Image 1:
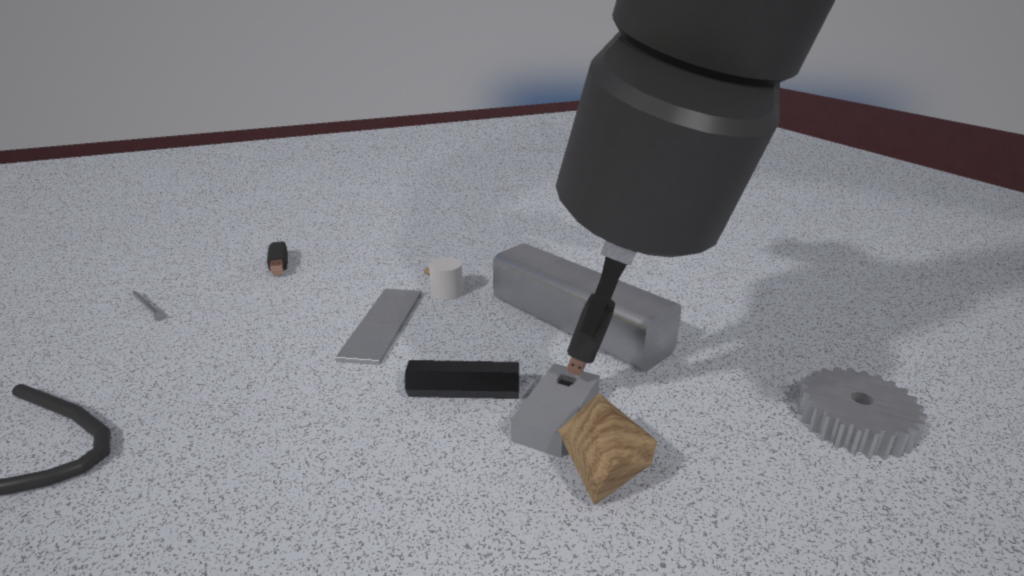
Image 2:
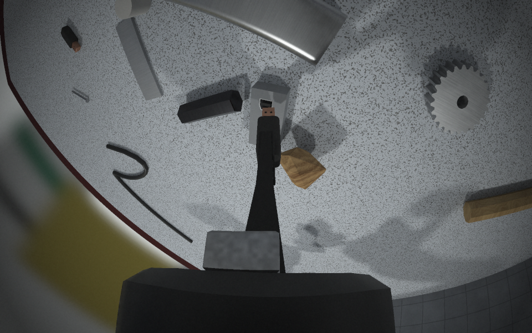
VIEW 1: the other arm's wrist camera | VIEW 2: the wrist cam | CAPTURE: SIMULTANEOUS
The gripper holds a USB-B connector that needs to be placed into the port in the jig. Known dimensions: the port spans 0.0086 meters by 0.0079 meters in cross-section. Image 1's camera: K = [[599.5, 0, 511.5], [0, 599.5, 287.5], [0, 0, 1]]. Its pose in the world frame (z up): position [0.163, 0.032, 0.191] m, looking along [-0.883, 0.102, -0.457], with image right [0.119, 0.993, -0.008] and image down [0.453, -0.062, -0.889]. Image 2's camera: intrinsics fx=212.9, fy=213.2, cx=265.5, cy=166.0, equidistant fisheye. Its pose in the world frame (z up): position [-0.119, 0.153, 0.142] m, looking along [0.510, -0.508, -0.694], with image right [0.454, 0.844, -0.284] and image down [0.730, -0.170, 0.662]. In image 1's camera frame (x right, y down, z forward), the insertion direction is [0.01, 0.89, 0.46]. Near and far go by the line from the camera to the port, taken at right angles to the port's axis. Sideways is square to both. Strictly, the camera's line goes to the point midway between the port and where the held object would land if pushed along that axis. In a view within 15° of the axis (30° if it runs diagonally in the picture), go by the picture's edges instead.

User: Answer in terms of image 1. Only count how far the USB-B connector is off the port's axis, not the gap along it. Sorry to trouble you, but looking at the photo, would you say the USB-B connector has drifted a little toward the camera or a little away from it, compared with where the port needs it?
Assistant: toward

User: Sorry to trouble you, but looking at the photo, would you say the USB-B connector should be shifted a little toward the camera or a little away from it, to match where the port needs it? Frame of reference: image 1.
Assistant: away

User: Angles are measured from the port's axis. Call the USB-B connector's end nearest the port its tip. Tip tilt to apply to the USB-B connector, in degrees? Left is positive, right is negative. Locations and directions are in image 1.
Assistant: -13°

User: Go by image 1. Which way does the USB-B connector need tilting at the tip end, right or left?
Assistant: Right

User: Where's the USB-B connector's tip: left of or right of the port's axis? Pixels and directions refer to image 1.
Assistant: right

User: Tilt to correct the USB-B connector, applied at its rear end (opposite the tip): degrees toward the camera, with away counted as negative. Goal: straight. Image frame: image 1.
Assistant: -11°

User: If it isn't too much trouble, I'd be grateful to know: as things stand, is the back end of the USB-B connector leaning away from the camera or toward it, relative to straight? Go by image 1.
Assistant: Toward
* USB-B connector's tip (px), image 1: (575, 369)
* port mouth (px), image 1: (566, 380)
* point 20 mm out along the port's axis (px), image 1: (567, 346)
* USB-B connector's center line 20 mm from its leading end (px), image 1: (586, 340)
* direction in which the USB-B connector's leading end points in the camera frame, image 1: [-0.20, 0.75, 0.63]
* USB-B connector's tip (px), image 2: (268, 111)
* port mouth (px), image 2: (265, 105)
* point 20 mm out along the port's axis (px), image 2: (256, 119)
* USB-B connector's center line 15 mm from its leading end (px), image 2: (268, 126)
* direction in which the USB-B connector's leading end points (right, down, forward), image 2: [0.01, -0.77, 0.63]
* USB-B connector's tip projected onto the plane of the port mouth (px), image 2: (271, 106)
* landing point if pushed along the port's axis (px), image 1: (574, 382)

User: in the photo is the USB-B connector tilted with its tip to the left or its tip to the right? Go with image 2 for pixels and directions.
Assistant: left

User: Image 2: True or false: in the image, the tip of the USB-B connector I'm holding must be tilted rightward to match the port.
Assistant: True
